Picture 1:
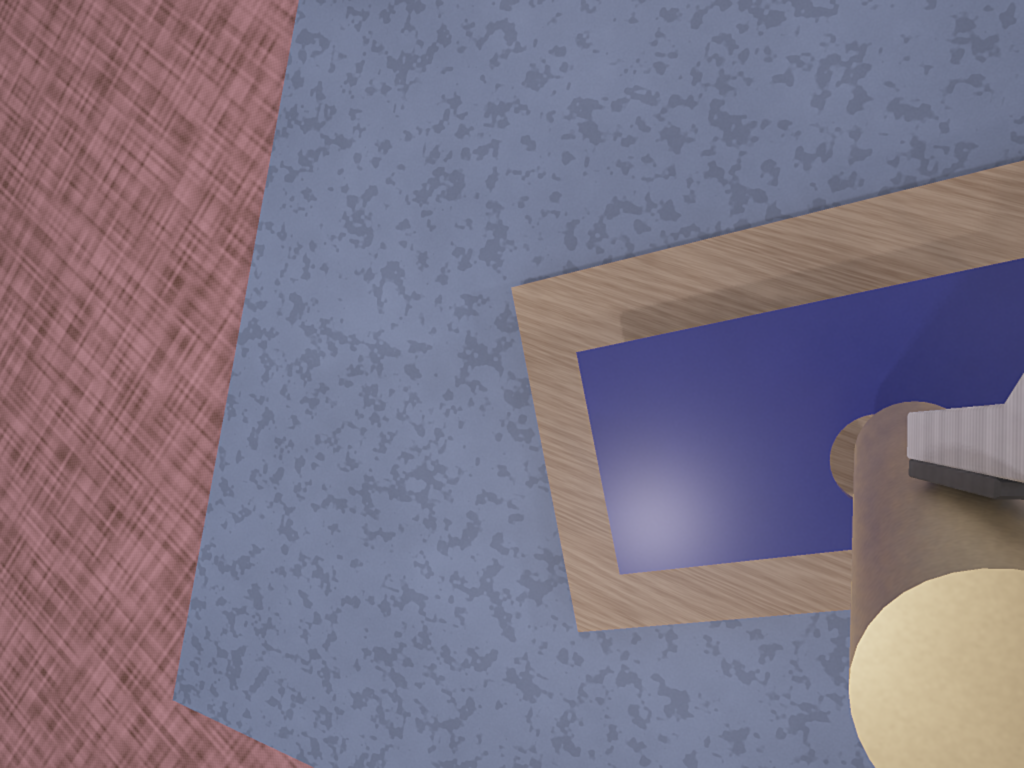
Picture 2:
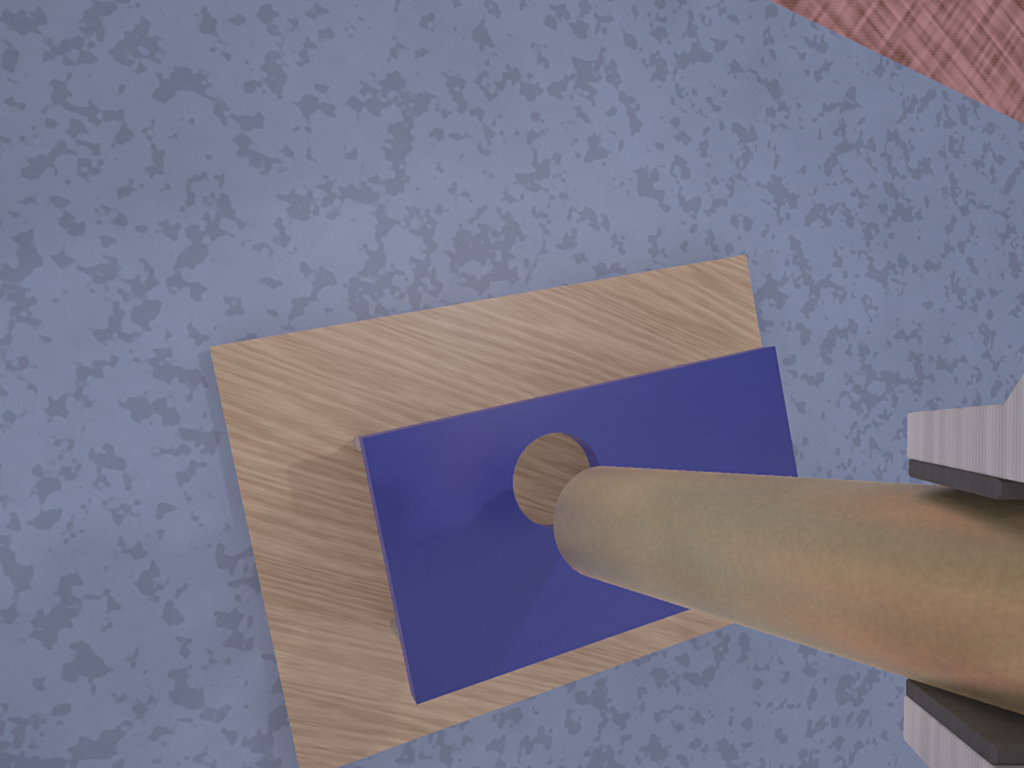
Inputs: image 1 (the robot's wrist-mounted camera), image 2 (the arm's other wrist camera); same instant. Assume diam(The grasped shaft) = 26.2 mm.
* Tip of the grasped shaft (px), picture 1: (915, 456)
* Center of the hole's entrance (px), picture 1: (881, 461)
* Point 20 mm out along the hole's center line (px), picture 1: (892, 472)
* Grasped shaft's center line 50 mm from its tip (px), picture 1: (934, 508)
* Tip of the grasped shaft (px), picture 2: (602, 521)
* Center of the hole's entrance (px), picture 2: (558, 480)
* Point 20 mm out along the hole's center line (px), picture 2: (588, 489)
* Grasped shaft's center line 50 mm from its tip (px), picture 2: (751, 549)
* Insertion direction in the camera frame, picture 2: [-0.33, 0.01, 0.94]
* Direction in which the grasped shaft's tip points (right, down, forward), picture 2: [-0.42, 0.07, 0.91]
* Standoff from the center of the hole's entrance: 33.5 mm
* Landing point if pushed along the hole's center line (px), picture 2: (548, 502)
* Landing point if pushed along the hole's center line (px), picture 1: (893, 440)

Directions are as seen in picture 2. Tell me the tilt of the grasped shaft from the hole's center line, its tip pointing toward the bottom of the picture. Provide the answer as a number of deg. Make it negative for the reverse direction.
5

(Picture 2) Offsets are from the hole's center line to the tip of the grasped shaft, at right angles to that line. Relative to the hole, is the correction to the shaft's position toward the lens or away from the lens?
Away from the lens

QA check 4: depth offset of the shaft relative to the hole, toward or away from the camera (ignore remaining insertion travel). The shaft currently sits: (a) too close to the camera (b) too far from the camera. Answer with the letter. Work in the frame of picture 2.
a

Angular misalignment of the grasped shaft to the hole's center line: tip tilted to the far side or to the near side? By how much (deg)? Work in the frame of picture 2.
Near side, 4 deg

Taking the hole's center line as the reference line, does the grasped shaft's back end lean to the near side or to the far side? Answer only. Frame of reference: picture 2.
Far side
